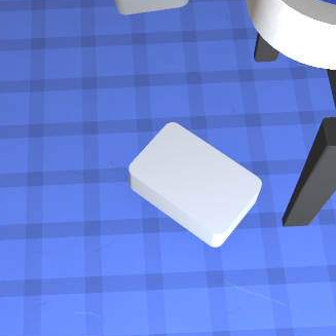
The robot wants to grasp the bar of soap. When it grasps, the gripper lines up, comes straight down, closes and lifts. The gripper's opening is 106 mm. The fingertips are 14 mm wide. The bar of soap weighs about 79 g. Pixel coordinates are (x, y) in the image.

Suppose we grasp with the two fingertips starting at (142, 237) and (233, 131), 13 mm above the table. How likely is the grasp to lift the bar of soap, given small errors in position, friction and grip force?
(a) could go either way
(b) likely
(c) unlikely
b
